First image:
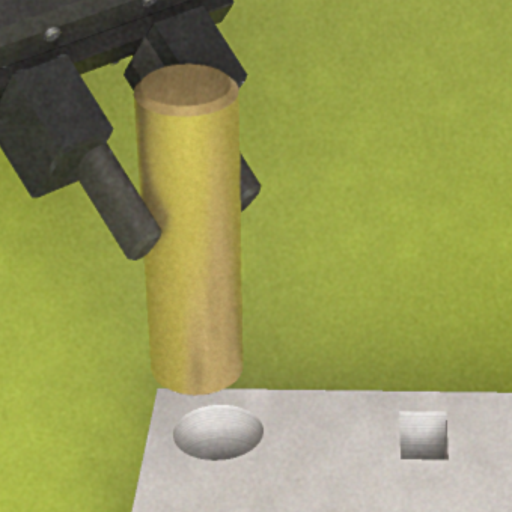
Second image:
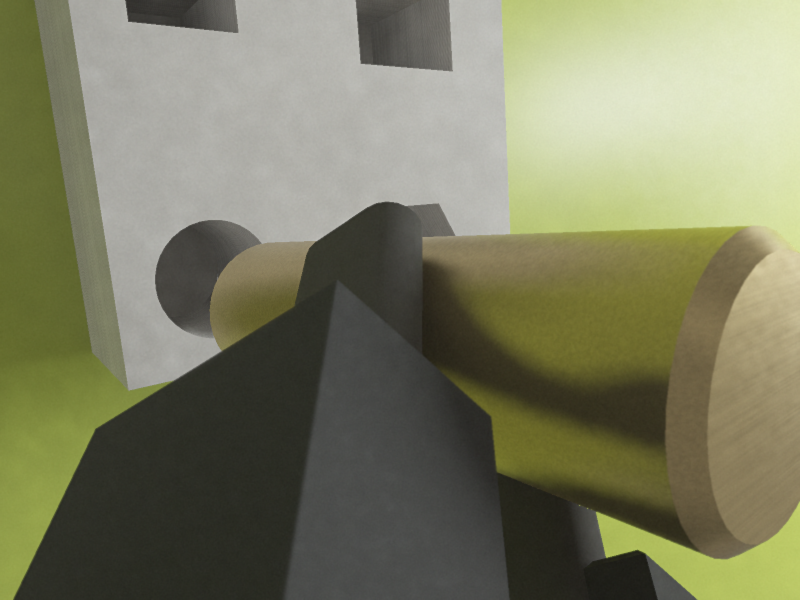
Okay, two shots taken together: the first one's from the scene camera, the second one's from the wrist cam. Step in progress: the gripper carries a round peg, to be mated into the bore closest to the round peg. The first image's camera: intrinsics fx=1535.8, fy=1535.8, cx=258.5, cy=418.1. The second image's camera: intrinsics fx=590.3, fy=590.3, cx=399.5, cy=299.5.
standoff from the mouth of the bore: 25.7 mm
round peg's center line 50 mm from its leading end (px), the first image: (191, 233)
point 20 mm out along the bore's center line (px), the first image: (214, 381)
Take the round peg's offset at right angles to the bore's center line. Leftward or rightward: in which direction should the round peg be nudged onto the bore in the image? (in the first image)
Rightward
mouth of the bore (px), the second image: (217, 279)
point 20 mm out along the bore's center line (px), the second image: (248, 286)
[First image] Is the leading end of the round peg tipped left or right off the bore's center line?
left
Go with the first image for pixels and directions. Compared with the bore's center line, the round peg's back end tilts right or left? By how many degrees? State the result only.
right, 2 deg
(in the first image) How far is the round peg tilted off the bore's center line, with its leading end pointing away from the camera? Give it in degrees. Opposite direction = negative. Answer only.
+2
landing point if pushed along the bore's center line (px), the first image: (202, 436)
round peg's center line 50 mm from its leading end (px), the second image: (421, 334)
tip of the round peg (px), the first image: (197, 371)
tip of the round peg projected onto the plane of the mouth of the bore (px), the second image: (230, 297)
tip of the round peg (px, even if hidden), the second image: (272, 309)
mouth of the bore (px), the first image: (218, 432)
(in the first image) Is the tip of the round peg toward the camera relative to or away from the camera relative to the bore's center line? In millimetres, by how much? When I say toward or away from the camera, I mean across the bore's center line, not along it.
toward, 1.9 mm
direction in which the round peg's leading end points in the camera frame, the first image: [0.01, 0.78, 0.63]
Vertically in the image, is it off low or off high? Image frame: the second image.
Low
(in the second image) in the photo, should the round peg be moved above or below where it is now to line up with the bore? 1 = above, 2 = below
1
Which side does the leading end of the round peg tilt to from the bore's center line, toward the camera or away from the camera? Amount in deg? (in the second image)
toward, 1 deg
